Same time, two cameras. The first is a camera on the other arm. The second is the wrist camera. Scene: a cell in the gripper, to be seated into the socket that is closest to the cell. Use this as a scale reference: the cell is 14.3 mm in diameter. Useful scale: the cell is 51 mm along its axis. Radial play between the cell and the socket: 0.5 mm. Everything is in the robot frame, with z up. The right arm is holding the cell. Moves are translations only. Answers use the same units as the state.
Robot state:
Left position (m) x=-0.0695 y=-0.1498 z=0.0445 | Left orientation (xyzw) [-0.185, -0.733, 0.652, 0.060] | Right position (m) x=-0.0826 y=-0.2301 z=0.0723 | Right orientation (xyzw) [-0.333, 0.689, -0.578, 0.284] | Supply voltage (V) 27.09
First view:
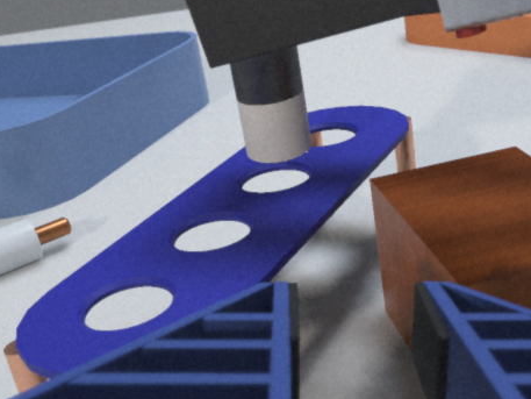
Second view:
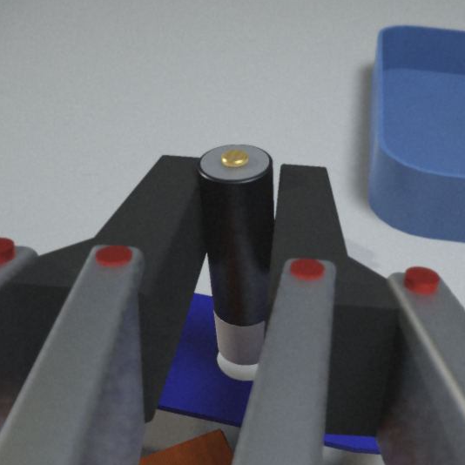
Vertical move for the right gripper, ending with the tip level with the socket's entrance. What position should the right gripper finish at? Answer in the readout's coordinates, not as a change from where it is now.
x=-0.0826 y=-0.2301 z=0.0661
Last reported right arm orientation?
[-0.333, 0.689, -0.578, 0.284]
